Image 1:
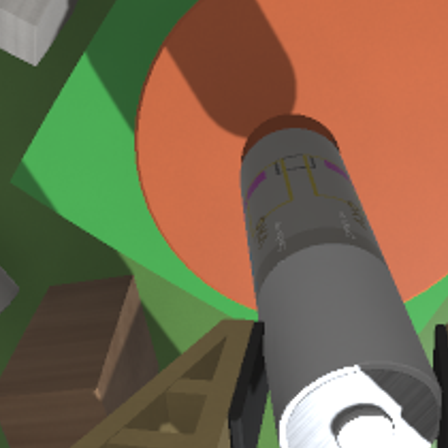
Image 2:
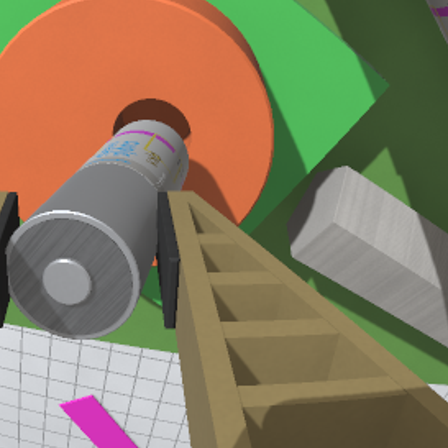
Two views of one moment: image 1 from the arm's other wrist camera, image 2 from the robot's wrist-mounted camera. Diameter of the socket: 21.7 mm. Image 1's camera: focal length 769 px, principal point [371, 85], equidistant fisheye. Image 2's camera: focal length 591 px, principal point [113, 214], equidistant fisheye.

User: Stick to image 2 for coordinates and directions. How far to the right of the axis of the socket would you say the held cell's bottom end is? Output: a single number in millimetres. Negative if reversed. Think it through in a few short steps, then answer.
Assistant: Leading end at [148, 160], socket at [151, 135]
Gap along the axis ≈ 13.7 mm
Pushed straight in, it lands at [153, 139]
Its miss has a component of 2.6 px right
Scale that way ≈ 3.64 px/mm
Offset = 2.6 / 3.64 = 0.7 mm
Answer: 0.7

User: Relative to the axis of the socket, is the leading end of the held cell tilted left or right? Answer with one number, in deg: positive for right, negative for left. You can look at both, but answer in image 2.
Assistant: 6

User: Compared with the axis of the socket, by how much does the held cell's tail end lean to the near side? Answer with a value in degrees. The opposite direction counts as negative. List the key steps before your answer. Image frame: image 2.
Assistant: Leading end at [148, 160]
50 mm back along its center line: [101, 230]
If it were straight, that would be at [118, 274]
The difference has a component of 34.9 px to the near side
At about 4.6 px/mm, that's 34.9 / 4.6 = 7.6 mm
Its tail end leans asin(7.6 / 50) = 9° that way, so its leading end points to the far side
Answer: 9

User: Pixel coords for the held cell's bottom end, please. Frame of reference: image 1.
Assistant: [292, 176]

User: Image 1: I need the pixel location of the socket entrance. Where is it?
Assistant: [291, 162]

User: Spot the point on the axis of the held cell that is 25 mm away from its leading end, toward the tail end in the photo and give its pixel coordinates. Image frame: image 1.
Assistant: [309, 241]

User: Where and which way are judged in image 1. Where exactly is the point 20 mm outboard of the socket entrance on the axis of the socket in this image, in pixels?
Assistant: [296, 191]

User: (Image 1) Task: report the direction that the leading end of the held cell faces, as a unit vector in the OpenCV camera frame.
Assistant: [-0.21, -0.33, 0.92]

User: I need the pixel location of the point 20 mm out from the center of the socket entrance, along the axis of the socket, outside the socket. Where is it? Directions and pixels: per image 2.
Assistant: [143, 166]

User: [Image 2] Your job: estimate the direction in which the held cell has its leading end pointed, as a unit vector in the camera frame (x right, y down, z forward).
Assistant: [0.22, -0.33, 0.92]

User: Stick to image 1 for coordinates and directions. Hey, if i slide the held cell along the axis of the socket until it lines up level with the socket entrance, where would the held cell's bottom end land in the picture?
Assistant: [288, 158]

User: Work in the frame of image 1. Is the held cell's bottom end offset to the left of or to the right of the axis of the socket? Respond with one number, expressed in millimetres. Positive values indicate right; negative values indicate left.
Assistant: -0.3

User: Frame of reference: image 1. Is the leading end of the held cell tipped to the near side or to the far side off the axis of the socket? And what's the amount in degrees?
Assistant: 10° to the near side

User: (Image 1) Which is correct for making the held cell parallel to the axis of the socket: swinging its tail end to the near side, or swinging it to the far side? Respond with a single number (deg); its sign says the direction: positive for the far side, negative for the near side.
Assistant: -10

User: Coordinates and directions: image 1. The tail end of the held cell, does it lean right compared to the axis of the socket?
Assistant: yes

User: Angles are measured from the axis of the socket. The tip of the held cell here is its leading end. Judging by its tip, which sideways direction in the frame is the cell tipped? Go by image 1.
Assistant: Left
